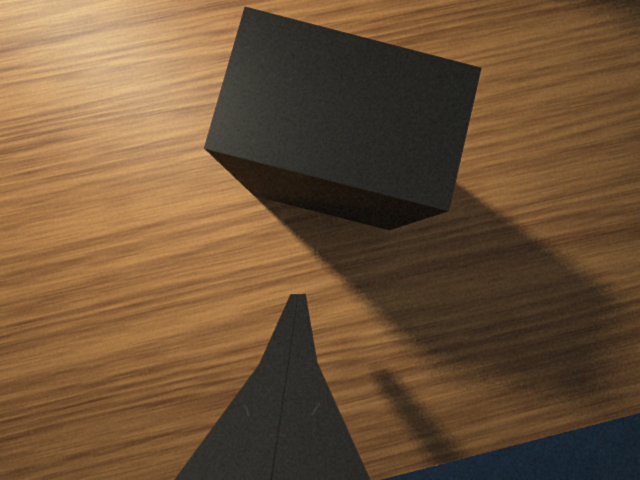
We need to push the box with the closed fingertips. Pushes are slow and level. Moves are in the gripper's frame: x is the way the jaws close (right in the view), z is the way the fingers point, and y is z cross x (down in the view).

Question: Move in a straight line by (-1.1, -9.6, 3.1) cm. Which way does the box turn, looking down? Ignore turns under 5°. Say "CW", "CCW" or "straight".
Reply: CW

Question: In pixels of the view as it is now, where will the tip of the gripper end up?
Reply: (278, 128)

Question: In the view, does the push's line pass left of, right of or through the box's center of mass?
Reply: Left of it

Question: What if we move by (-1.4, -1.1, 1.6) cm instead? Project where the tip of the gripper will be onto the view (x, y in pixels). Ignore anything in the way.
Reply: (276, 272)

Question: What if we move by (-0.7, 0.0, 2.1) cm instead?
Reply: (289, 284)

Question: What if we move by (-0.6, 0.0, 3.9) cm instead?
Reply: (293, 273)

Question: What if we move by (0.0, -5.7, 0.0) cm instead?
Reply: (295, 200)

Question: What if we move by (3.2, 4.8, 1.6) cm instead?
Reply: (349, 351)

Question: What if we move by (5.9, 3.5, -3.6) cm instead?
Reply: (419, 399)
